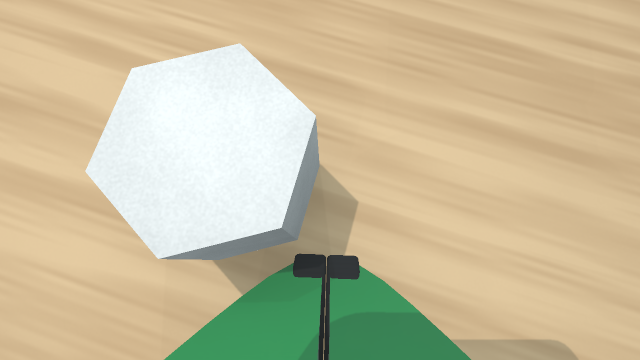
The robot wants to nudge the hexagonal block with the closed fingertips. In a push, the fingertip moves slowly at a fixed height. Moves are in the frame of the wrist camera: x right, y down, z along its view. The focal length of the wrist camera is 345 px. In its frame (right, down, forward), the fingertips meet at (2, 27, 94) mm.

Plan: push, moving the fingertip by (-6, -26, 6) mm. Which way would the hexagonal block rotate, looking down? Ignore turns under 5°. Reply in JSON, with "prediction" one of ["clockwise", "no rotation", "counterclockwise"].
{"prediction": "counterclockwise"}

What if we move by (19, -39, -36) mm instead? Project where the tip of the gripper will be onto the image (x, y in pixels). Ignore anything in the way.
(446, 112)

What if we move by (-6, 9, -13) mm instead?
(299, 334)

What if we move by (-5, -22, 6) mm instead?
(307, 198)

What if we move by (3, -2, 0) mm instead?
(336, 271)

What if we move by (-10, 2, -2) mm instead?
(288, 291)
